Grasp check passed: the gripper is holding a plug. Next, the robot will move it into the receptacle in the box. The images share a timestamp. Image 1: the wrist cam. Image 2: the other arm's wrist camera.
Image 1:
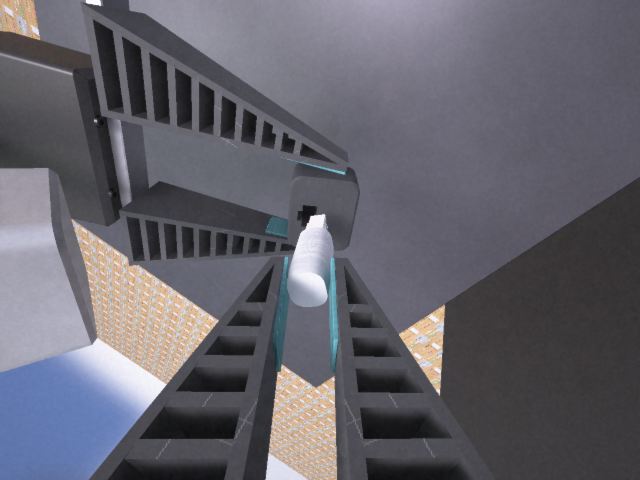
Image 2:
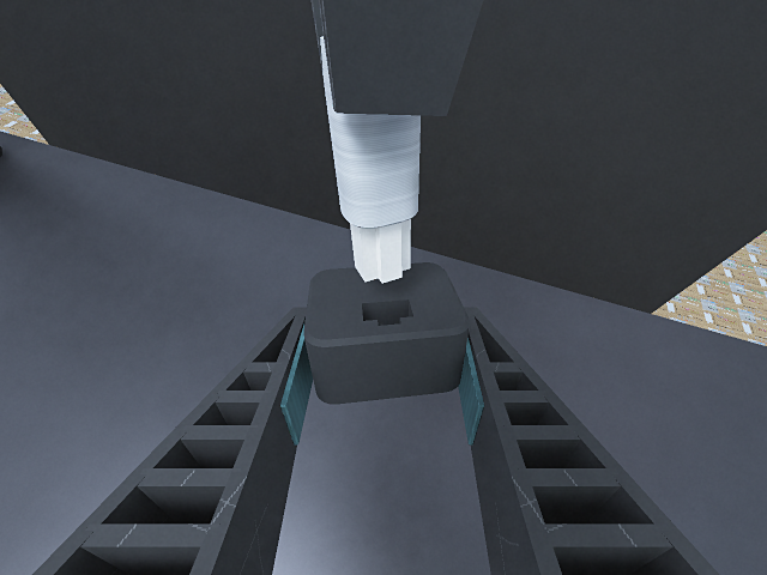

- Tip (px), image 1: (320, 226)
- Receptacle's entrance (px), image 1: (309, 216)
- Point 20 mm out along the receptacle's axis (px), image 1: (307, 239)
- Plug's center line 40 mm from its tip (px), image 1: (308, 281)
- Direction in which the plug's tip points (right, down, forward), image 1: [0.08, -0.55, 0.83]
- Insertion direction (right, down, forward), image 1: [-0.01, -0.58, 0.81]
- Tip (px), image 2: (382, 268)
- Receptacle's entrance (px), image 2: (387, 309)
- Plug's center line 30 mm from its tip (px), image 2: (375, 136)
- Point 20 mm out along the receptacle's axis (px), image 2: (385, 233)
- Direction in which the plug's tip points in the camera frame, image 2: [0.02, 0.75, 0.66]
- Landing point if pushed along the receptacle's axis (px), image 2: (383, 296)
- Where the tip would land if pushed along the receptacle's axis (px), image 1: (320, 217)
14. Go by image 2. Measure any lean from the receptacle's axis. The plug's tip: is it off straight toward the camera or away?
Away, by 6°.
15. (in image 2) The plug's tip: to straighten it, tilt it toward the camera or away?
Toward, by 6°.
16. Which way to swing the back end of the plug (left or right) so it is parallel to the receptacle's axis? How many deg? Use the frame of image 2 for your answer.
Right, 1°
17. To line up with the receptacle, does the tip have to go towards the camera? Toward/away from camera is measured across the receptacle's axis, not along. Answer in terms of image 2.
Yes
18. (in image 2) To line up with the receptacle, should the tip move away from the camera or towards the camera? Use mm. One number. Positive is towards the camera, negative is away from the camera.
5.5
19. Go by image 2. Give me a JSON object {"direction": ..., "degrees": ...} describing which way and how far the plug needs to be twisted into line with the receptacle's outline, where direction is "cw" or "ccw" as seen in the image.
{"direction": "cw", "degrees": 17}
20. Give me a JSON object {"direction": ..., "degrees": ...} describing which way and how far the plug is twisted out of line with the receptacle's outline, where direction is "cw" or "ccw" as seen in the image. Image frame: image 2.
{"direction": "ccw", "degrees": 17}
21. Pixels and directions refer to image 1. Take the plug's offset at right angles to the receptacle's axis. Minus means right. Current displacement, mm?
-5.6 mm
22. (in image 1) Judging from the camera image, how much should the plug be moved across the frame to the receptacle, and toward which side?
5.6 mm toward the left
